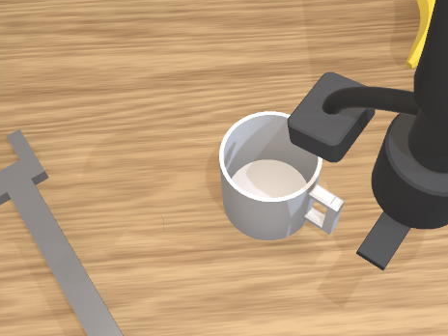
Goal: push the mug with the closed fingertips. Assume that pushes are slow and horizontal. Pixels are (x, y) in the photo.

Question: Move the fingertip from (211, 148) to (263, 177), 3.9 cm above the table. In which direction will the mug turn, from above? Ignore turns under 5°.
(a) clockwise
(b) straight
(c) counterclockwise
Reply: b
